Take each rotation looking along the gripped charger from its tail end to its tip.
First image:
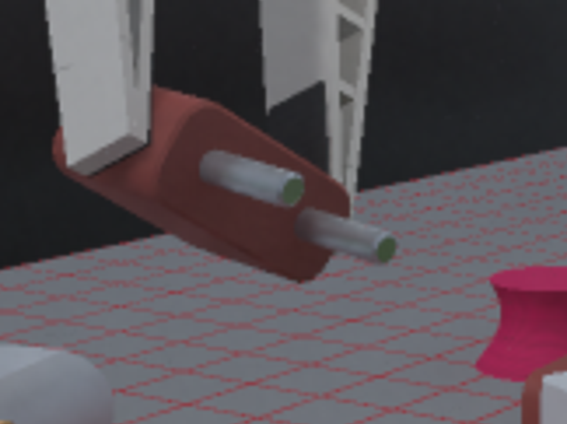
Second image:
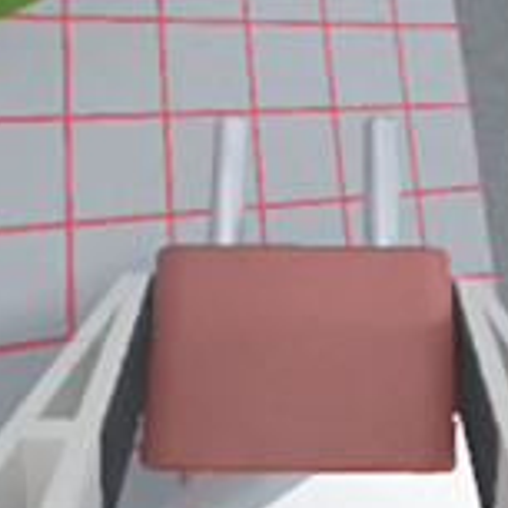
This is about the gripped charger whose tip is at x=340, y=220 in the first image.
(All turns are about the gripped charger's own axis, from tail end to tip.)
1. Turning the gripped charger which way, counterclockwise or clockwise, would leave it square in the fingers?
clockwise
